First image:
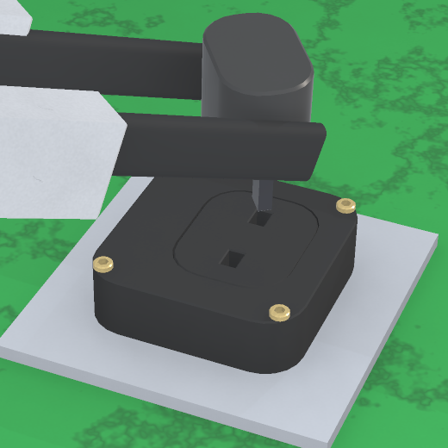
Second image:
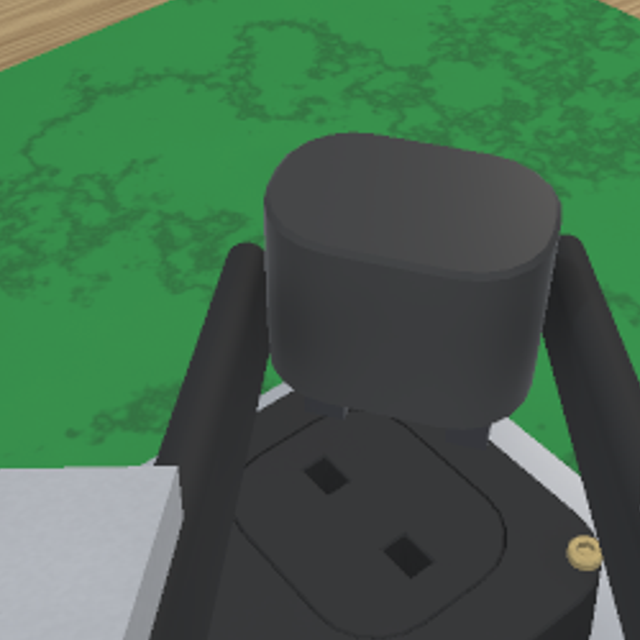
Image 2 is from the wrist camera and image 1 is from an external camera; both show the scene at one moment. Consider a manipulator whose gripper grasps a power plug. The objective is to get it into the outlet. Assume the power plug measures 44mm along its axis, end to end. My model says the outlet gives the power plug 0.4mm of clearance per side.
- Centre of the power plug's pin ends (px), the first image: (251, 180)
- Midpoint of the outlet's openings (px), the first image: (246, 237)
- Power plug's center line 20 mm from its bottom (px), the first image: (254, 124)
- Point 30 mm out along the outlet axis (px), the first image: (248, 153)
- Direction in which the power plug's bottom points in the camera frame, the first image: [-0.02, 0.76, 0.65]
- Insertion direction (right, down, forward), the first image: [-0.01, 0.80, 0.60]
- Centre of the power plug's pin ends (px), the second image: (397, 423)
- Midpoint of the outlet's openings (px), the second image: (365, 514)
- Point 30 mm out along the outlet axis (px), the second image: (358, 390)
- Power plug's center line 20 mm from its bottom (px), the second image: (403, 331)
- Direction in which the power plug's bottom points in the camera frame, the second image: [-0.03, 0.73, 0.68]
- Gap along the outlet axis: 0.0249 m
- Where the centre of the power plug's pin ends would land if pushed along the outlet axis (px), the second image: (400, 523)
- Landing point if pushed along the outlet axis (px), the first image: (249, 250)
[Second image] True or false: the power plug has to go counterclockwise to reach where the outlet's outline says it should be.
False.
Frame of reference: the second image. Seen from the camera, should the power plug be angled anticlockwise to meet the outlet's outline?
No
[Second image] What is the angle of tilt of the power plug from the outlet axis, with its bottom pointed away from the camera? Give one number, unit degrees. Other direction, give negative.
1
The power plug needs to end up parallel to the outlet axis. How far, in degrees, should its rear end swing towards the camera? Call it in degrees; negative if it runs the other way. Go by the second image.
-1
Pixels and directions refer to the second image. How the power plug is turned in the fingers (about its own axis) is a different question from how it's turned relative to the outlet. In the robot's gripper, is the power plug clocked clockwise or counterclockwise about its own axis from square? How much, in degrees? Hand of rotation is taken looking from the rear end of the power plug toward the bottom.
14° clockwise
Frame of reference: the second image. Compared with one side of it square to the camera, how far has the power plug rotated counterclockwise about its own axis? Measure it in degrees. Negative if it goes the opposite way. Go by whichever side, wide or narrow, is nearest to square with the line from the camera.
-10
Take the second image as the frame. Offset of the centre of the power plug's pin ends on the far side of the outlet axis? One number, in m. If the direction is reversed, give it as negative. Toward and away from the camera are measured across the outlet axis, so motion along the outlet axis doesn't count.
-0.0023
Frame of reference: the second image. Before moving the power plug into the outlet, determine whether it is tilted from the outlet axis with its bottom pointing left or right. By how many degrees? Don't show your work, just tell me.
4° left
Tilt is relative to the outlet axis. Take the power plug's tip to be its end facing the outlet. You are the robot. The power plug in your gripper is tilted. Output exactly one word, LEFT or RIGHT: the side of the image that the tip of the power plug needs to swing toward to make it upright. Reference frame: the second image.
RIGHT
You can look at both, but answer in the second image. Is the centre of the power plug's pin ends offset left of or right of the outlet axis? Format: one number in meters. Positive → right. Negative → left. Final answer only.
0.0057
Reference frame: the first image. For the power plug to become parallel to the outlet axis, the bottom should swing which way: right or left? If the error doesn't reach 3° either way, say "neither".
neither
